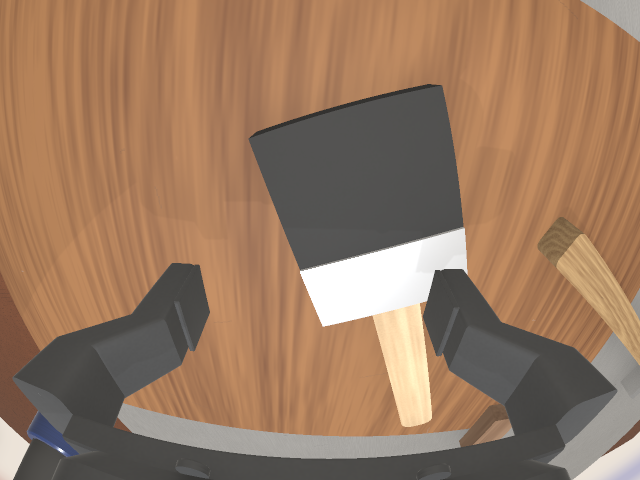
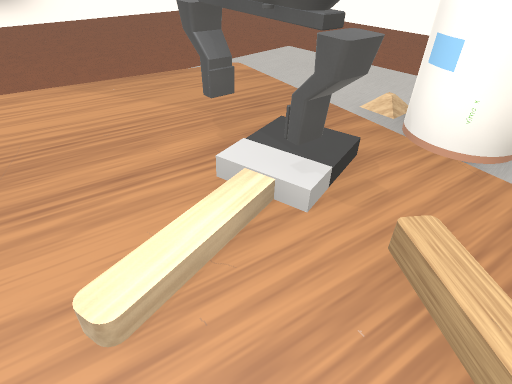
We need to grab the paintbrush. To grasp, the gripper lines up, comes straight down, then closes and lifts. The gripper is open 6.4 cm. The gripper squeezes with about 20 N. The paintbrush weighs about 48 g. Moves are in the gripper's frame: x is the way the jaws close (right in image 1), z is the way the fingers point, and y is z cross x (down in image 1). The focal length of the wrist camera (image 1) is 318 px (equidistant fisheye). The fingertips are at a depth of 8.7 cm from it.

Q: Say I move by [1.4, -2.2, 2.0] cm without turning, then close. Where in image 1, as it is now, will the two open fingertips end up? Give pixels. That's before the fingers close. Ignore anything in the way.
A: [257, 190] and [462, 198]

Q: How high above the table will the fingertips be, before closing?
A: 1.0 cm

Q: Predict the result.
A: A finger hits the paintbrush on the way in.

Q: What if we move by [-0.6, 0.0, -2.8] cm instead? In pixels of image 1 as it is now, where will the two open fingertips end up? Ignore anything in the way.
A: [148, 360] and [434, 372]
